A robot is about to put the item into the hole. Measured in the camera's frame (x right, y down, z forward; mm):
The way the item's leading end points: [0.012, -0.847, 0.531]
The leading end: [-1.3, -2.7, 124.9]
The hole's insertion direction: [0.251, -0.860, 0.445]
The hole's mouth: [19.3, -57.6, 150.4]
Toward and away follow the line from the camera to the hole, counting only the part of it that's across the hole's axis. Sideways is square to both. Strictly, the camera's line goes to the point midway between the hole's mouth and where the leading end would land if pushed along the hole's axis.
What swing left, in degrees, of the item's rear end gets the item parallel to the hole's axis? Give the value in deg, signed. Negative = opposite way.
13

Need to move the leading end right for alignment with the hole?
Yes

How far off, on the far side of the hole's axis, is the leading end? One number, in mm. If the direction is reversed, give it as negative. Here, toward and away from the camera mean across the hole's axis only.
3.2

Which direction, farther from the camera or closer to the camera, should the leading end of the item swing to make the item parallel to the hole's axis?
Closer
